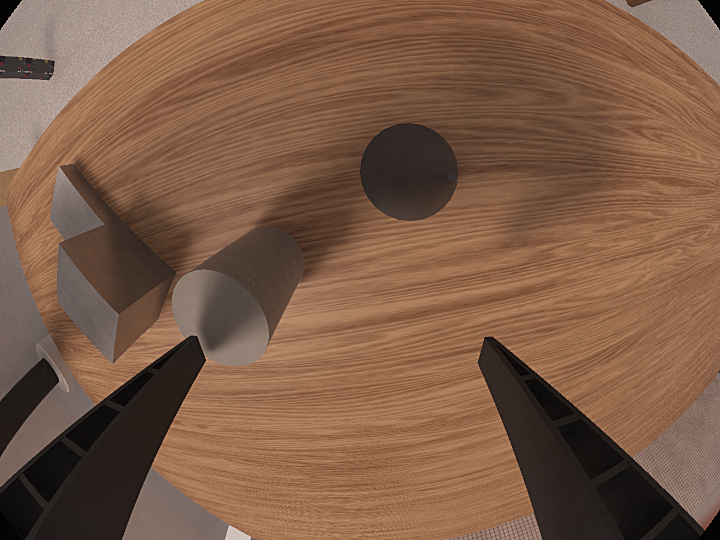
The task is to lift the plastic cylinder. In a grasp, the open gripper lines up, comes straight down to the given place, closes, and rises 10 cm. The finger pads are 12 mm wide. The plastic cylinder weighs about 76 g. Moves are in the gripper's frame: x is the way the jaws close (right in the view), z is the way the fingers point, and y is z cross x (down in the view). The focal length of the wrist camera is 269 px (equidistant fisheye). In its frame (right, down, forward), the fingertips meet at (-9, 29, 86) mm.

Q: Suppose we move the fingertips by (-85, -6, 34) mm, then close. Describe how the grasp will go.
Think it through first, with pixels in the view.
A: Open fingertips: (120, 291) and (265, 295)
Their height above the table: 33 mm
Way in: a finger hits the plastic cylinder at (236, 319).
Answer: A finger hits the plastic cylinder on the way in.

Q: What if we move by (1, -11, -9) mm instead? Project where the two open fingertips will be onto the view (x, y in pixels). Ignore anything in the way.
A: (184, 338) and (501, 339)

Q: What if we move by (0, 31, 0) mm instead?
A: (225, 403) and (463, 406)

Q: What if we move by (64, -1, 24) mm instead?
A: (370, 318) and (570, 305)

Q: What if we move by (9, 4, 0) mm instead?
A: (225, 359) and (500, 357)
